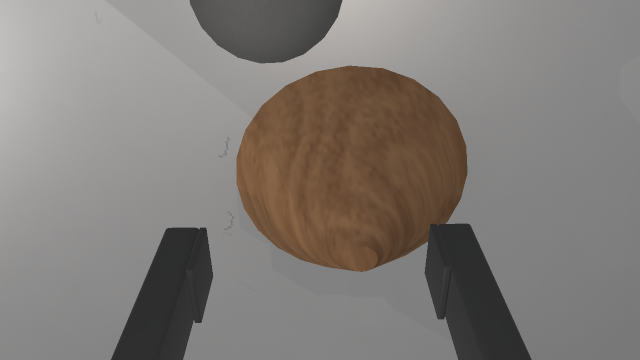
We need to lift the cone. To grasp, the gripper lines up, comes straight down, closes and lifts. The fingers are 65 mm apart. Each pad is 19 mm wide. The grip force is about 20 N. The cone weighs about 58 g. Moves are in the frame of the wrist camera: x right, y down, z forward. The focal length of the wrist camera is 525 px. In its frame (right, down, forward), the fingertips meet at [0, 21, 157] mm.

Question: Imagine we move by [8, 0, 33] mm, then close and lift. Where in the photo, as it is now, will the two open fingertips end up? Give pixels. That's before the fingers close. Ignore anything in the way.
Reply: [250, 239] and [429, 236]

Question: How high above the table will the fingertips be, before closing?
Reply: 11 mm

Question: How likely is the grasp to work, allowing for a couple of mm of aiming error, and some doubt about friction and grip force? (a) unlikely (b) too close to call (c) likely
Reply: a

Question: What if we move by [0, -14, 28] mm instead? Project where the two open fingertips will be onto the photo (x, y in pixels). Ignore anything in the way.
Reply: [226, 200] and [410, 197]

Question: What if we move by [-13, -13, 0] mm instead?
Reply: [167, 209] and [384, 206]
